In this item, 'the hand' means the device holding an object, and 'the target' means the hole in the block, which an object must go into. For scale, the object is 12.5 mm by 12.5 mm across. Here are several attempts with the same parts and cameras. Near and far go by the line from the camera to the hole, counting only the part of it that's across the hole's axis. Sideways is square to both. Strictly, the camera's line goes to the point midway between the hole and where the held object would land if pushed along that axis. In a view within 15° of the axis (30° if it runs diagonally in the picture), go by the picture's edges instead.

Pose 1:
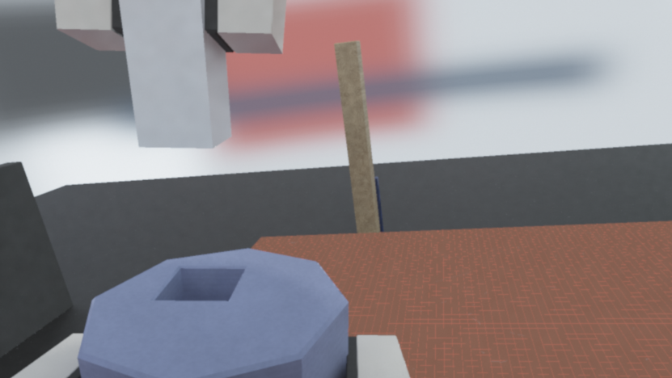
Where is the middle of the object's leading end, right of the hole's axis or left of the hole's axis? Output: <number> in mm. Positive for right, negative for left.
0.0
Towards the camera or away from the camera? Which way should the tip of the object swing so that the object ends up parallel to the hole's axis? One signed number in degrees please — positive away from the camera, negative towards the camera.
0
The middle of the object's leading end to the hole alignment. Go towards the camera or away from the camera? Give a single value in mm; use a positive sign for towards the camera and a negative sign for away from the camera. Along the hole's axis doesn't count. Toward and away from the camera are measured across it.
0.0
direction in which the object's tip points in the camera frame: [-0.02, 0.95, 0.31]

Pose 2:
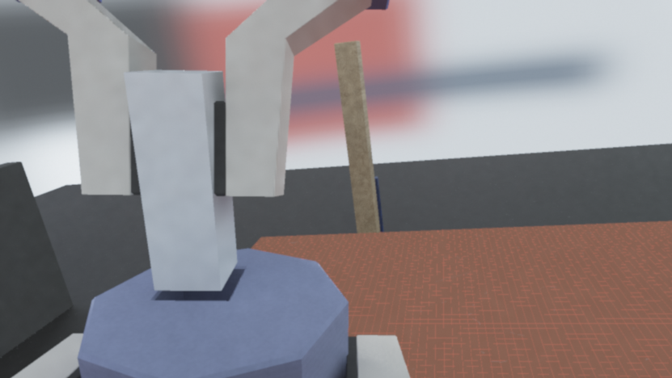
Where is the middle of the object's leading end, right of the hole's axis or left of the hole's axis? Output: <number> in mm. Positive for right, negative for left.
-0.6
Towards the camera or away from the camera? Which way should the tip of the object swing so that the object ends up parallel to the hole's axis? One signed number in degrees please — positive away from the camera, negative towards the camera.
0
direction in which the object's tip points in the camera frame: [-0.02, 0.95, 0.31]

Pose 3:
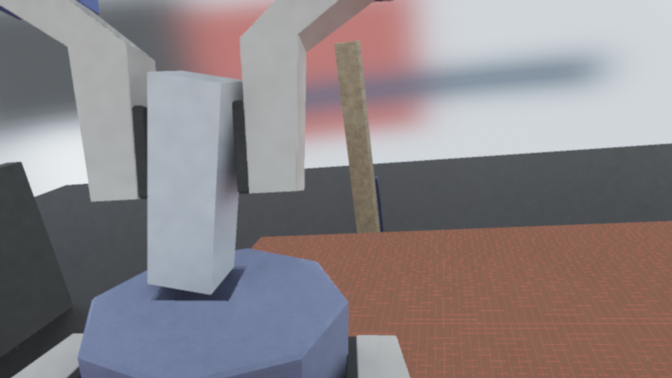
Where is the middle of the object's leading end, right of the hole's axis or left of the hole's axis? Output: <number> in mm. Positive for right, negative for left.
-1.6
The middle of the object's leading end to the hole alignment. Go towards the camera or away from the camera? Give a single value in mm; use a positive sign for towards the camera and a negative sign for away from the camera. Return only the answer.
1.9
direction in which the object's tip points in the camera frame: [-0.14, 0.94, 0.30]

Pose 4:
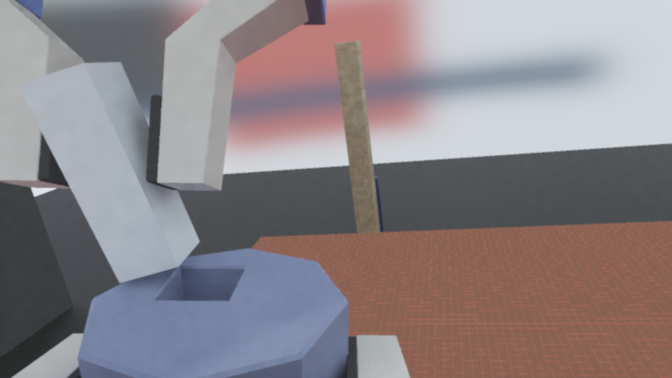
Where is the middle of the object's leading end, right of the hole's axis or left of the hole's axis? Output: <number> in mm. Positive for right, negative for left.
-7.2
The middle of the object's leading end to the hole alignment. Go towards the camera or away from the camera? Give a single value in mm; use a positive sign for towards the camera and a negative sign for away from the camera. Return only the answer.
7.4
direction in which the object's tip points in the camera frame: [0.28, 0.91, 0.30]

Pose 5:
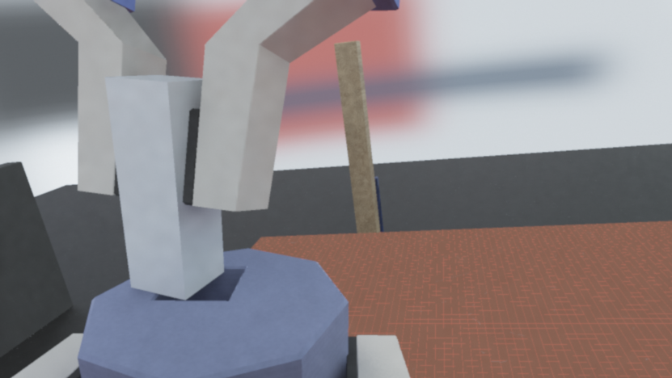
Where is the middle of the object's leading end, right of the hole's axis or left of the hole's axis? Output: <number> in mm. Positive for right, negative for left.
-4.3
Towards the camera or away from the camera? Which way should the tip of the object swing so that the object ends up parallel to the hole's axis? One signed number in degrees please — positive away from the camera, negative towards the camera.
-1
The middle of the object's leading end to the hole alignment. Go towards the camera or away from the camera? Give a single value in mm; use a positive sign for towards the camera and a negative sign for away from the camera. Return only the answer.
2.1
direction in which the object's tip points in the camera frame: [-0.05, 0.95, 0.32]

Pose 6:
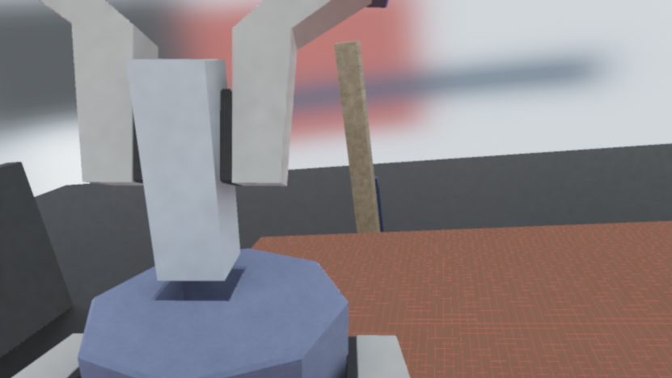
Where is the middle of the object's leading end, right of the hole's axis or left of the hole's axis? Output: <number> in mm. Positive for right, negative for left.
0.1
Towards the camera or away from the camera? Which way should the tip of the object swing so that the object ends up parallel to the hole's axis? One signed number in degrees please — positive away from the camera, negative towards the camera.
0
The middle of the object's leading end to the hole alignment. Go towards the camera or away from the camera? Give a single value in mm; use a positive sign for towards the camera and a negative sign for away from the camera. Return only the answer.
0.1
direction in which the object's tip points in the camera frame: [-0.01, 0.95, 0.31]

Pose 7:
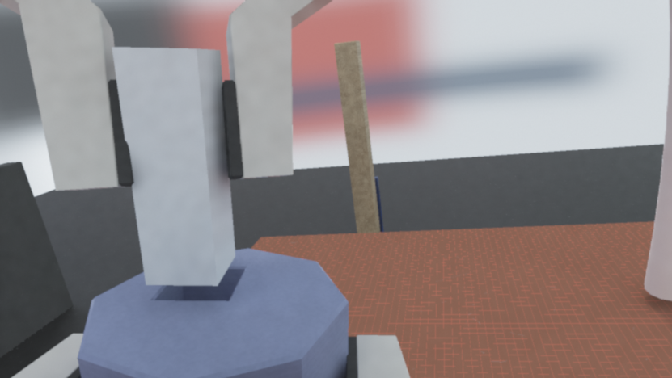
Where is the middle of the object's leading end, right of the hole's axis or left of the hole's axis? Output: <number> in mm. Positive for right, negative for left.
-1.4
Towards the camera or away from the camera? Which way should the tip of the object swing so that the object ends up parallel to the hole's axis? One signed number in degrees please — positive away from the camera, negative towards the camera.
0
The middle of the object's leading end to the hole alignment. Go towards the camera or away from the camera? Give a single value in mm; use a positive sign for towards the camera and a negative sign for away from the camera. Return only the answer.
-4.7
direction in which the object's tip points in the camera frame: [-0.02, 0.95, 0.31]

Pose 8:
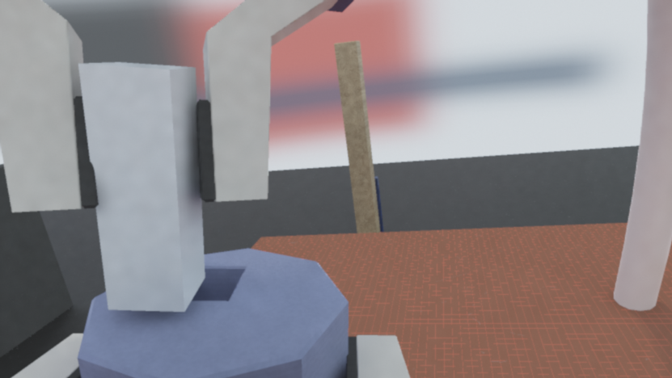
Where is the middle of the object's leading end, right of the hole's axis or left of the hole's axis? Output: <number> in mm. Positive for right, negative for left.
-7.7
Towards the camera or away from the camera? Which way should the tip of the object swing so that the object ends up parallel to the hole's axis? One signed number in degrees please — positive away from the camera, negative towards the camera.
-1
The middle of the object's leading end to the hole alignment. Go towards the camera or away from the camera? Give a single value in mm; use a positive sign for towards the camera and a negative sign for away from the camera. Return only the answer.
-6.7
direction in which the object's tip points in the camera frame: [-0.07, 0.95, 0.31]
